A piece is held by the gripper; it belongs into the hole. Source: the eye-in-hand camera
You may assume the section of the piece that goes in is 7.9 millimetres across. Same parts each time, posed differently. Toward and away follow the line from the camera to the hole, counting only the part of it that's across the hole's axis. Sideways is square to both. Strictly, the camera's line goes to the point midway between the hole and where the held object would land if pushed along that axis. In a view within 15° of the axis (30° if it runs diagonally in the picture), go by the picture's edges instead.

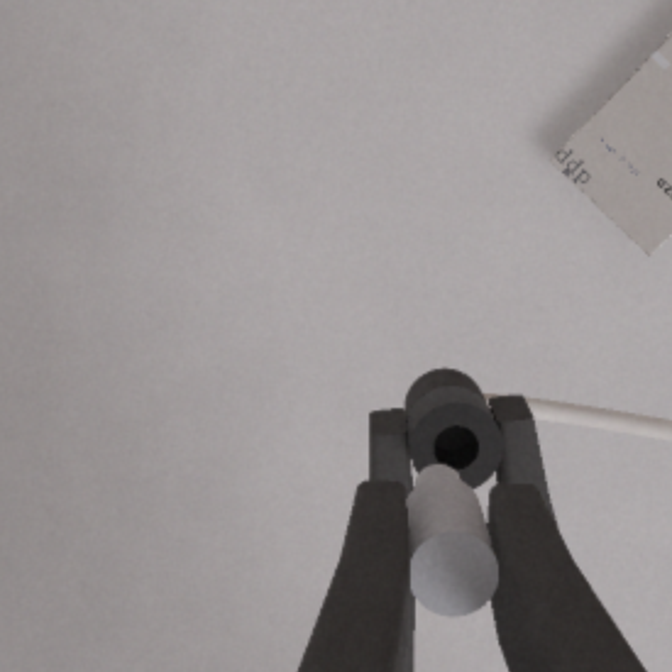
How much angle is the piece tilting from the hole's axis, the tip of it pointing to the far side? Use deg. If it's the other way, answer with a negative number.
0
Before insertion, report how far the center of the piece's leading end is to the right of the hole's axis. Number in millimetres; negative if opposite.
-4.7
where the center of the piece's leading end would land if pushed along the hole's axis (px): [429, 446]
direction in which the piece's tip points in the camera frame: [0.02, -0.17, 0.98]

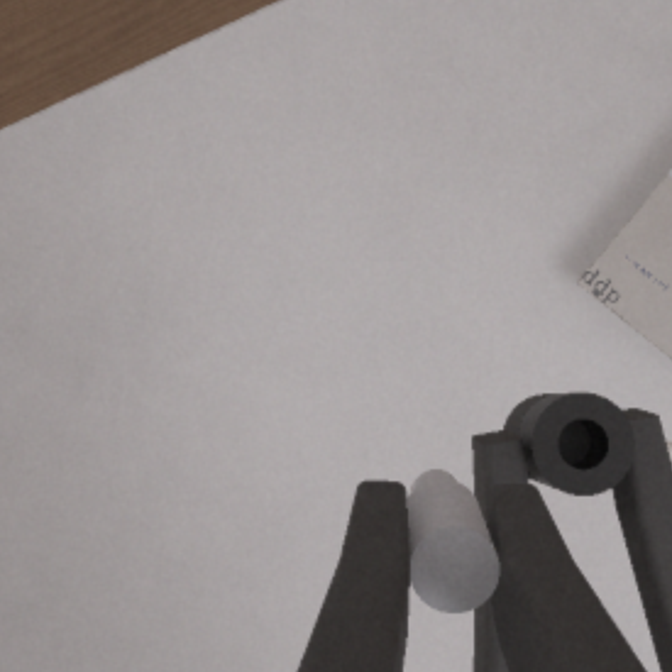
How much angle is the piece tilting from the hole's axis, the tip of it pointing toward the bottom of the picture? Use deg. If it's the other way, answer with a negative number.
-11
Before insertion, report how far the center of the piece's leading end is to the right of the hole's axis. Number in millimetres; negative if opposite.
-24.7
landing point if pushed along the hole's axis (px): [433, 490]
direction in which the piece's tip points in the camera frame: [0.00, -0.14, 0.99]

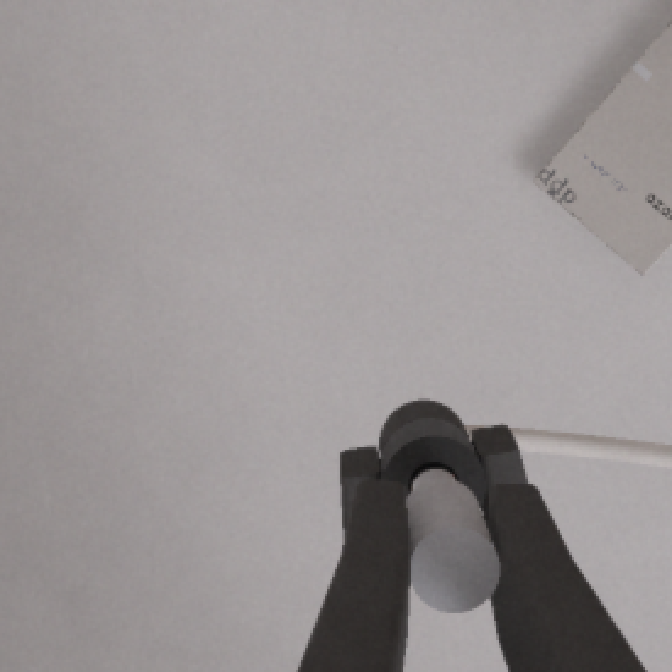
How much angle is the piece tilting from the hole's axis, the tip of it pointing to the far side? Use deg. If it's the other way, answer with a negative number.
0
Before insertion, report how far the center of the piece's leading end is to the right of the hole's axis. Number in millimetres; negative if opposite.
0.0
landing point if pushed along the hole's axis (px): [434, 486]
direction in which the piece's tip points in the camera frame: [0.00, -0.14, 0.99]

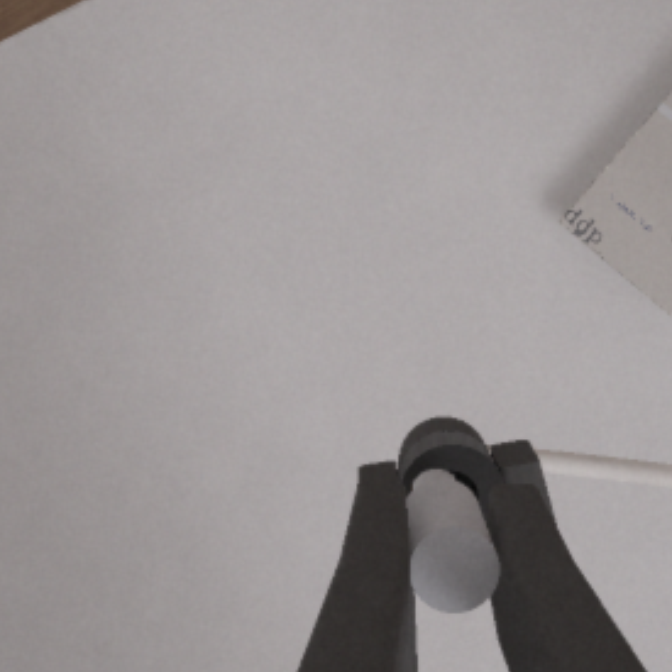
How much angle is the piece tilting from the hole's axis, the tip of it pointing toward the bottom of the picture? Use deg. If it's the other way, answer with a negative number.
-4
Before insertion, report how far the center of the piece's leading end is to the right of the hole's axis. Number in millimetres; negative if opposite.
-2.8
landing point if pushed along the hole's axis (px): [435, 491]
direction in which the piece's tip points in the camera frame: [0.00, -0.14, 0.99]

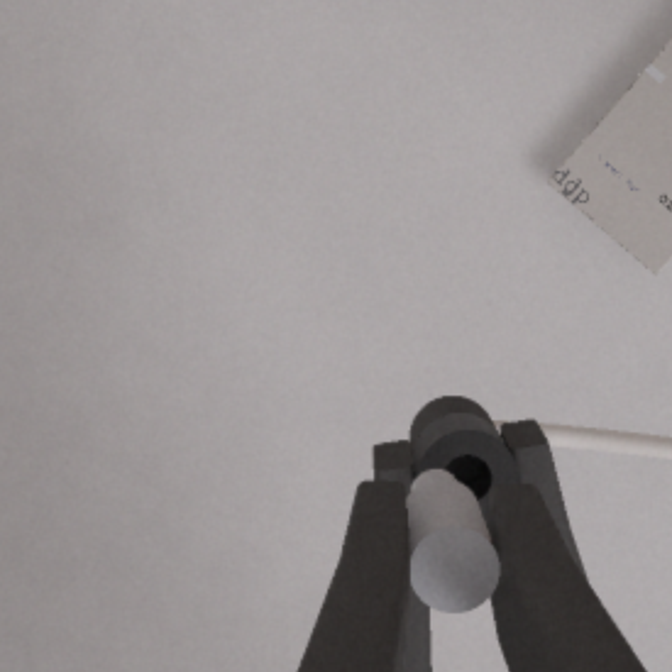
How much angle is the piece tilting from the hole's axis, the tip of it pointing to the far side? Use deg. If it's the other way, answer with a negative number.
0
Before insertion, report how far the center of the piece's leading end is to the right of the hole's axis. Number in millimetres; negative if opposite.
-5.7
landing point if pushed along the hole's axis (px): [431, 477]
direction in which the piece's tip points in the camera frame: [0.00, -0.14, 0.99]

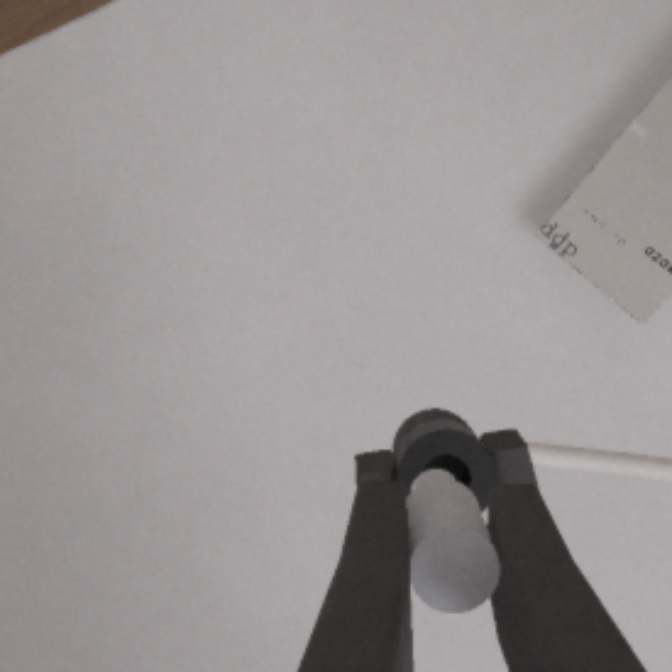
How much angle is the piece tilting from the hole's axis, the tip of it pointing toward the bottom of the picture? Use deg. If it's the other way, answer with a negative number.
-5
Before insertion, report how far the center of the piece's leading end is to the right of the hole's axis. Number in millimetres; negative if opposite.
-2.7
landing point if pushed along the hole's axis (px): [431, 479]
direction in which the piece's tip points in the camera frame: [0.00, -0.14, 0.99]

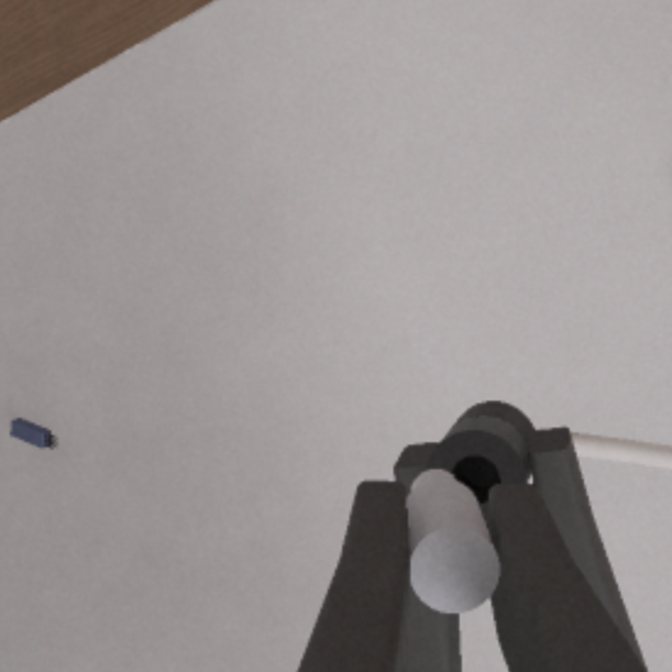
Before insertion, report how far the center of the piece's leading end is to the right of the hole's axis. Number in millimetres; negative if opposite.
-4.7
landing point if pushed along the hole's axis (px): [444, 478]
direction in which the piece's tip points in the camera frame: [0.00, -0.14, 0.99]

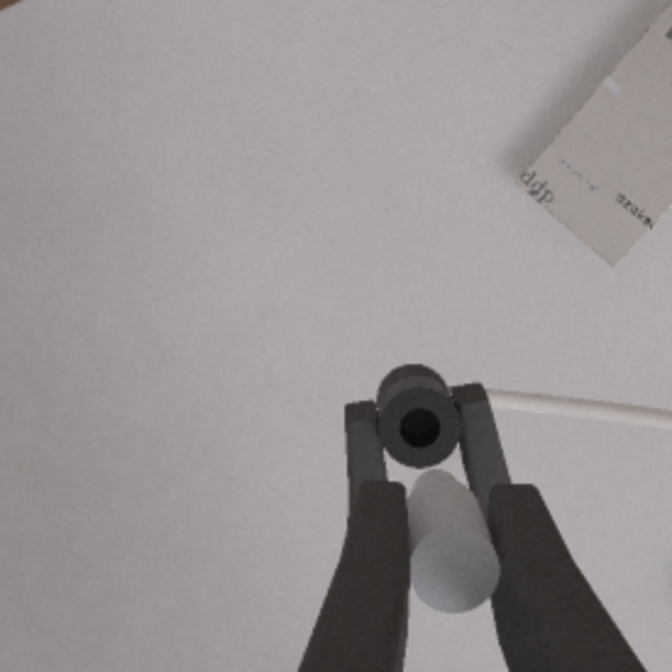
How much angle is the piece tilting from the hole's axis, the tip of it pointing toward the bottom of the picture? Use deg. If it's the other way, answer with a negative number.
0
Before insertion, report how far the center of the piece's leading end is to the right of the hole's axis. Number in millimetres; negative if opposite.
0.0
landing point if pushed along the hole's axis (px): [420, 427]
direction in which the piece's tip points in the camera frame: [0.01, -0.14, 0.99]
